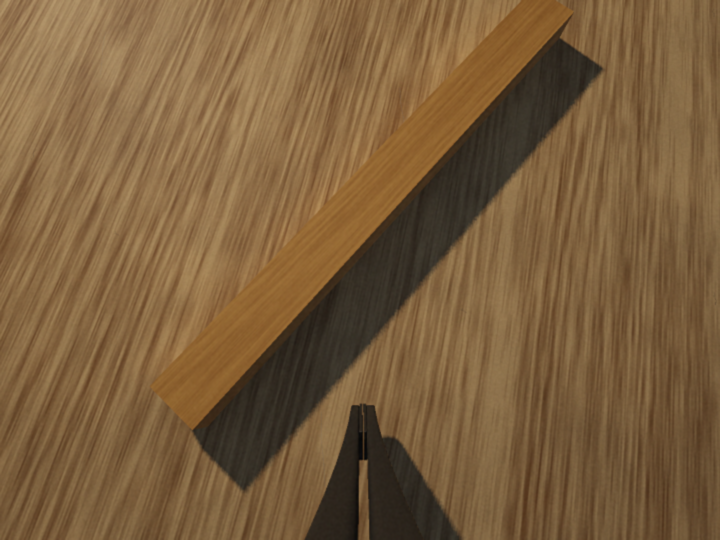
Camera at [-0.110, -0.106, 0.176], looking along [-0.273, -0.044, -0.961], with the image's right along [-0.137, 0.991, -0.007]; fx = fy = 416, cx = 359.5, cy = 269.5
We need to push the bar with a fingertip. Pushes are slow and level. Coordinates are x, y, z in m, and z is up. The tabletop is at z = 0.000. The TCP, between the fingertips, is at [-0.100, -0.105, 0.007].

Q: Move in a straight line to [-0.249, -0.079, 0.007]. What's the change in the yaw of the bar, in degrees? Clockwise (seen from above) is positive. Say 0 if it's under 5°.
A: -8

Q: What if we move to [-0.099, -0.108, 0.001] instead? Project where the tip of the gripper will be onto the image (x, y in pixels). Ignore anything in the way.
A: [353, 417]

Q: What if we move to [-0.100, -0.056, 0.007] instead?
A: [490, 434]

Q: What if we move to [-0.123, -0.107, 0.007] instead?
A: [366, 353]

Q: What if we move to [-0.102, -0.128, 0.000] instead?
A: [305, 400]
